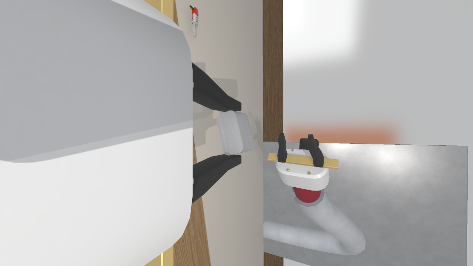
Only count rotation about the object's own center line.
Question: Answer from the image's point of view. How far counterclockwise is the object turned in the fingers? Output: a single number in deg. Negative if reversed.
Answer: 15

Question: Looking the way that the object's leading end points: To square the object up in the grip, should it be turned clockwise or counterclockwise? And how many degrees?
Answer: clockwise, 15°

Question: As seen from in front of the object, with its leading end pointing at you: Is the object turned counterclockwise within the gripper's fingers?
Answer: no

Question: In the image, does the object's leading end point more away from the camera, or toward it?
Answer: away

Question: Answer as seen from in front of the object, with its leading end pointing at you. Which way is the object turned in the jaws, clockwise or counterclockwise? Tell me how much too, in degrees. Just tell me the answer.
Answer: clockwise, 15°
